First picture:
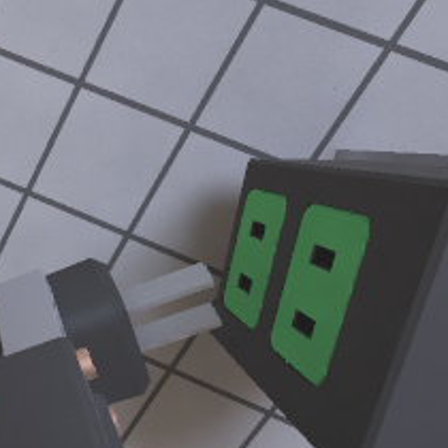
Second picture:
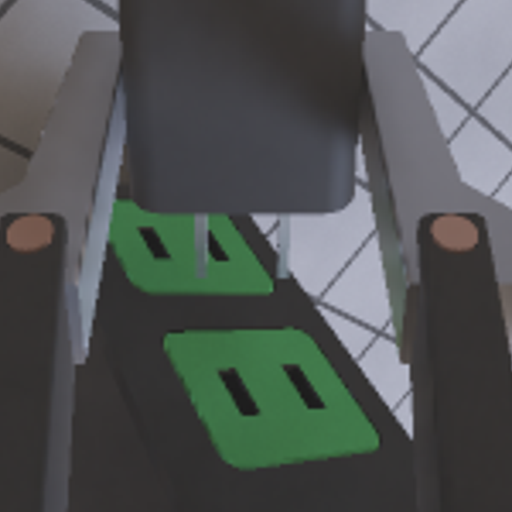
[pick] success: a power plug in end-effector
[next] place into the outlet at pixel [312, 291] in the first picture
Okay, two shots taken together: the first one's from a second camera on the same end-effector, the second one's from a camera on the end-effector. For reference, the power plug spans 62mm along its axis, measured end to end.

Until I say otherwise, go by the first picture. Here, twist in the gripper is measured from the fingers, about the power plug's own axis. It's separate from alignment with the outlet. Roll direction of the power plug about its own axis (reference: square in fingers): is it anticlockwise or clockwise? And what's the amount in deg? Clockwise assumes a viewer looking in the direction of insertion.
0°
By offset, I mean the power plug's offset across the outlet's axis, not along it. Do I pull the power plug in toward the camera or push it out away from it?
Pull it in toward the camera, 13.0 mm.
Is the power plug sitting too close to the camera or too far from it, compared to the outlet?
Too far
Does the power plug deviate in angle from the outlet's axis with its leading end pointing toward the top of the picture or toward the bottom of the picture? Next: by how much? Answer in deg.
27° up
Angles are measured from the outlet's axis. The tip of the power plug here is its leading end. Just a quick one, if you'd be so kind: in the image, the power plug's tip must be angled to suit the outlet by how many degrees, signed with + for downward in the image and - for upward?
+27°
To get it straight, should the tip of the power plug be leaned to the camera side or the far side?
Lean it 6° to the far side.
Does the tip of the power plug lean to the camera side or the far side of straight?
It leans to the camera side, by 6°.
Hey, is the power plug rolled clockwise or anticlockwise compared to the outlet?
clockwise
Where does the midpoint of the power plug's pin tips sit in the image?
x=213, y=293
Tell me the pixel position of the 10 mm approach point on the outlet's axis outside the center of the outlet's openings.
x=251, y=287
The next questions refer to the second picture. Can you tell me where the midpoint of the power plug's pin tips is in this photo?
x=242, y=263
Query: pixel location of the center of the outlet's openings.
x=271, y=388
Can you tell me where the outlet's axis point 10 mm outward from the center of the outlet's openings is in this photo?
x=298, y=334
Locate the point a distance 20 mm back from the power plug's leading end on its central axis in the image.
x=242, y=162
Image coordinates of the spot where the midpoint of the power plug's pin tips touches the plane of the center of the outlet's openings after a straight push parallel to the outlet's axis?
x=211, y=328
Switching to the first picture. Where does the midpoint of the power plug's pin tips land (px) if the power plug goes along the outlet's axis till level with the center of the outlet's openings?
x=279, y=298
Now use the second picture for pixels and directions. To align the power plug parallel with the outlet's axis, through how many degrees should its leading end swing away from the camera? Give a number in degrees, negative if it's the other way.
-21
